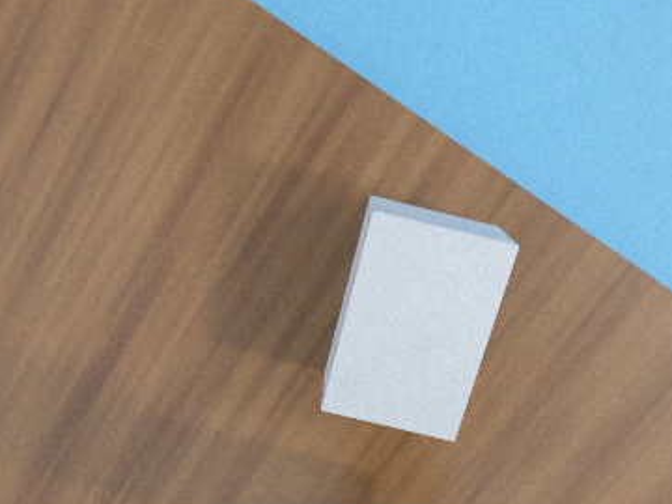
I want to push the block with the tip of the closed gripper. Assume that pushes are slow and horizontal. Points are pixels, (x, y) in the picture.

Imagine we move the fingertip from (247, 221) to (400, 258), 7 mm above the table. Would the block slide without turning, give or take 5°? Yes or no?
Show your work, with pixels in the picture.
In the picture, it goes mostly right.
The center of mass is at (411, 316).
The push's line passes above the center of mass.
Pushing right, above the center of mass, turns it clockwise.
Answer: No
